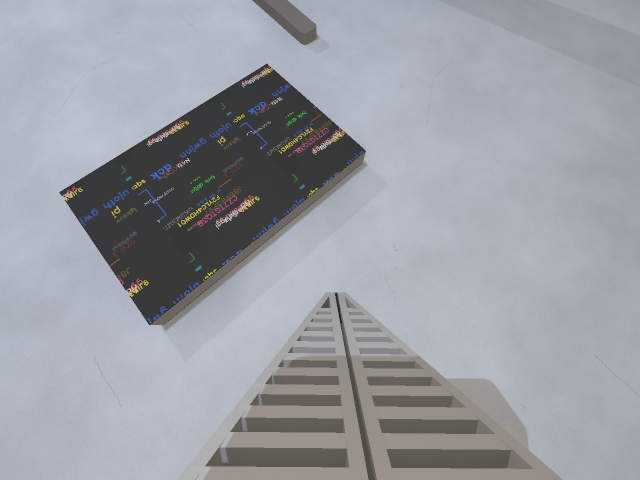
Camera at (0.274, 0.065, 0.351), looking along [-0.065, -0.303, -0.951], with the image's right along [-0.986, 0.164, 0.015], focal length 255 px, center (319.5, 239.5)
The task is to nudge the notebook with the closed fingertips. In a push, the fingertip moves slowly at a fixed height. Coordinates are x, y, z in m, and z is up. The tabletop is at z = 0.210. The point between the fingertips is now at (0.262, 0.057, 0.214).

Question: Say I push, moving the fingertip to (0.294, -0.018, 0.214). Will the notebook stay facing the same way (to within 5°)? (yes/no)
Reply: no
